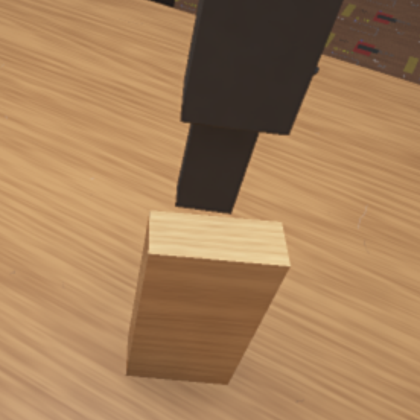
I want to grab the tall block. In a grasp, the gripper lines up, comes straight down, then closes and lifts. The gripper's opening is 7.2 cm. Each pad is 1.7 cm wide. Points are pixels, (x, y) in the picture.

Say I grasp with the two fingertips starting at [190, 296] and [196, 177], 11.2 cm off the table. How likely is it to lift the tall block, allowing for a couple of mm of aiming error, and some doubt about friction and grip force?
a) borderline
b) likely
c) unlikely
c
